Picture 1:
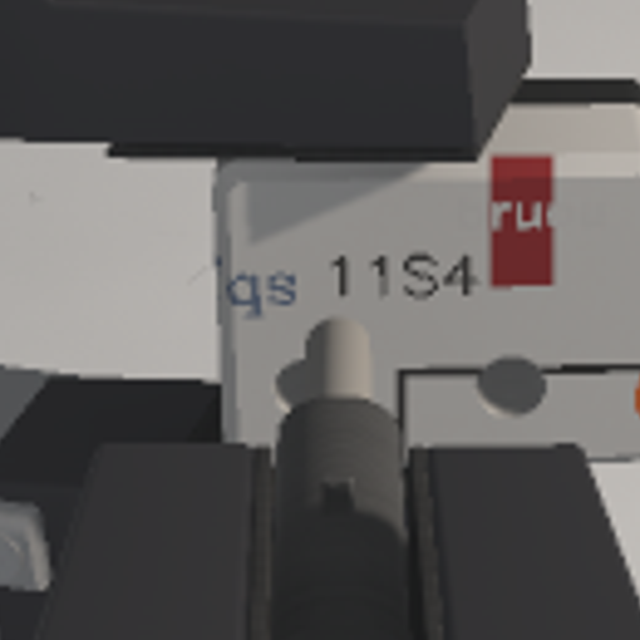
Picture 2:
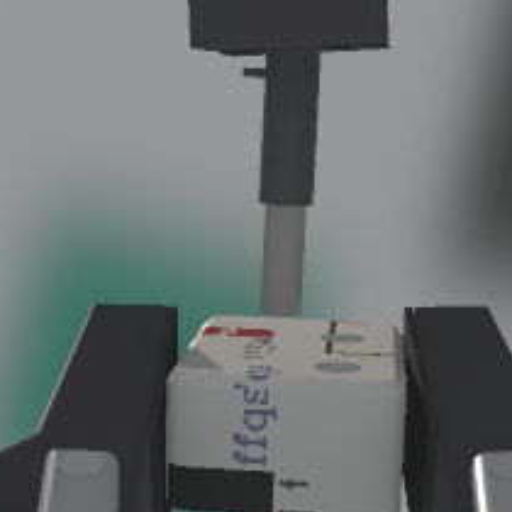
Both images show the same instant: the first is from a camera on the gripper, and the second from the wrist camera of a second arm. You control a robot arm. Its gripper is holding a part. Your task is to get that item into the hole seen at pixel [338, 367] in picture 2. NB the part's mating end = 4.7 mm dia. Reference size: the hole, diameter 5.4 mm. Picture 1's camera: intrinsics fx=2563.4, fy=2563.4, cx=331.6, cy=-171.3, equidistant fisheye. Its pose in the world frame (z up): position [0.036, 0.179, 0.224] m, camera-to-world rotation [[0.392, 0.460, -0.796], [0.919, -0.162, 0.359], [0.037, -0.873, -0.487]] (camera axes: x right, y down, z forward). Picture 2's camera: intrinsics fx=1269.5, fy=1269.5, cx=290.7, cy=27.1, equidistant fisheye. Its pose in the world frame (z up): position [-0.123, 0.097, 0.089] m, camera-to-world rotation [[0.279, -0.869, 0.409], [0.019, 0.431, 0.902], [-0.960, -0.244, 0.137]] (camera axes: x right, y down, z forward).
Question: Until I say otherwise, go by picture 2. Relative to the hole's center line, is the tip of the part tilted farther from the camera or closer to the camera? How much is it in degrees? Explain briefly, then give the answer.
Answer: If it were straight, the part would be seen about 78° from end-on
It's seen about 80° from end-on
Its tail end leans 80 - 78 = 2° farther from the camera, so its tip points closer to the camera
So: closer, 2°
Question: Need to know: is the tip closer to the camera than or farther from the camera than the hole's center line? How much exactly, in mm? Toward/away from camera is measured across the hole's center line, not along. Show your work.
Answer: Picture 2: tip at (280, 313), hole at (338, 367)
Picture 1: tip at (337, 344), hole at (309, 389)
Let g be the gap along the axis, d the offset away from picture 2's camera, and s the offset to the right in picture 2
s ≈ -6.8 mm
In picture 2 it looks 6.0 mm out along the axis: 0.97 g + 0.24 d + 0.01 s = 6.0
In picture 1 it looks 1.9 mm across the axis (right is positive): 0.99 d + 0.12 s = 1.9
Solving: g = 5.6 mm, d = 2.7 mm
So: farther, 2.7 mm
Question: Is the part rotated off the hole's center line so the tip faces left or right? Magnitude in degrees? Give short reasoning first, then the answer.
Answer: Tip at (280, 313)
20 mm back along its center line: (289, 139)
If it were straight, that would be at (285, 139)
The difference has a component of 3.4 px right
At about 8.82 px/mm, that's 3.4 / 8.82 = 0.4 mm
Its tail end leans asin(0.4 / 20) = 1° that way, so its tip points left
So: left, 1°
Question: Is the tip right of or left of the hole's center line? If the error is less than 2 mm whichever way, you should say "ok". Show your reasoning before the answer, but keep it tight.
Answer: Tip at (280, 313), hole at (338, 367)
Gap along the axis ≈ 5.5 mm
Pushed straight in, it lands at (278, 359)
Its miss has a component of 59.4 px left
Scale that way ≈ 8.77 px/mm
Offset = 59.4 / 8.77 = 6.8 mm
So: left
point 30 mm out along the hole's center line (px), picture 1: (296, 608)
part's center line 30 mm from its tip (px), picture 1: (339, 574)
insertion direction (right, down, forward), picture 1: [0.02, -0.28, 0.96]
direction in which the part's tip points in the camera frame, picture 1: [0.00, -0.30, 0.95]
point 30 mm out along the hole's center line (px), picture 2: (347, 103)
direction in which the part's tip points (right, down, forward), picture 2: [-0.05, 1.00, -0.04]
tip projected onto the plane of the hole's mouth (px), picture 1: (339, 309)
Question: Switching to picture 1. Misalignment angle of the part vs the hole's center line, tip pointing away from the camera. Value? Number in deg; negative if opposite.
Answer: -1
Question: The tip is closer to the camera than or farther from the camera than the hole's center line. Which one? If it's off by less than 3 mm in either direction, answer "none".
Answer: closer
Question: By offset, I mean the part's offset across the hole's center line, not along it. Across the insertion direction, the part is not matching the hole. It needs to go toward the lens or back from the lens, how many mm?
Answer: Back from the lens, 7.0 mm.
